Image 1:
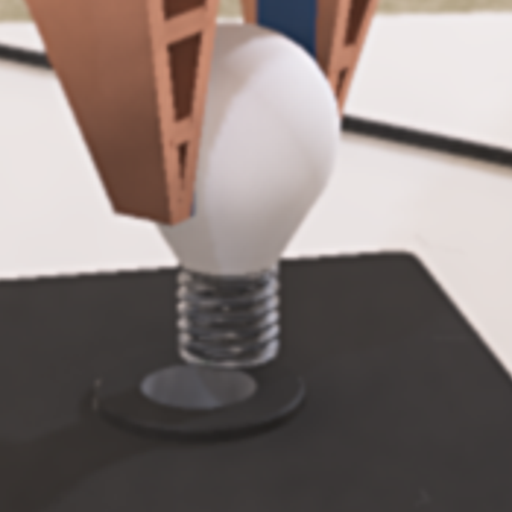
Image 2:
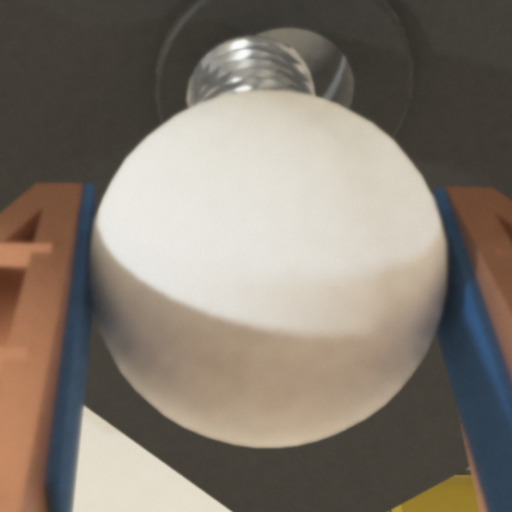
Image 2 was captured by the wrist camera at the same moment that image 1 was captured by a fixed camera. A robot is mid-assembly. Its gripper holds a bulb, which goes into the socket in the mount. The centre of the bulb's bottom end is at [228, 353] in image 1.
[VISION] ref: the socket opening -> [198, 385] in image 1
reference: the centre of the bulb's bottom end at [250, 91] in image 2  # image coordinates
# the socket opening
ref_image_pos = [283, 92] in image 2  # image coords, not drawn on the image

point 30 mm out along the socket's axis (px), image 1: [196, 144]
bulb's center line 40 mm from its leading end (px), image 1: [227, 26]
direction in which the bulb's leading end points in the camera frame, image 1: [0.00, 0.95, 0.30]
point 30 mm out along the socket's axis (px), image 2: [313, 285]
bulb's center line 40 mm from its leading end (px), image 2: [274, 391]
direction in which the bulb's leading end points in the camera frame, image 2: [0.03, -0.62, 0.78]
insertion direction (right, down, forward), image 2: [0.02, -0.62, 0.78]
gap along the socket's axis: 3.3 mm
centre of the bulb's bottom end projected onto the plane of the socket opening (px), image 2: [248, 74]
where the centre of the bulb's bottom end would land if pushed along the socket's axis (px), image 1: [228, 379]

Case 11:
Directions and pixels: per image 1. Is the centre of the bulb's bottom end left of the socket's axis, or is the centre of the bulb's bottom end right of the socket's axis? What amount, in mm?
right, 3.5 mm

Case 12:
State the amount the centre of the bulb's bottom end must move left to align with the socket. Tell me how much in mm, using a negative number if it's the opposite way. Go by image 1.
3.5

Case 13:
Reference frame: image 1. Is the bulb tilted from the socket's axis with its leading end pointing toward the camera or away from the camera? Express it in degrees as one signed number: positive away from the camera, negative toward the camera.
-1

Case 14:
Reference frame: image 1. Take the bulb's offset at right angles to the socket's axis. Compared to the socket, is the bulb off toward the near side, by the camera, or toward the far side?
Toward the far side, 1.9 mm.

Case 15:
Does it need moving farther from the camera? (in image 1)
No.
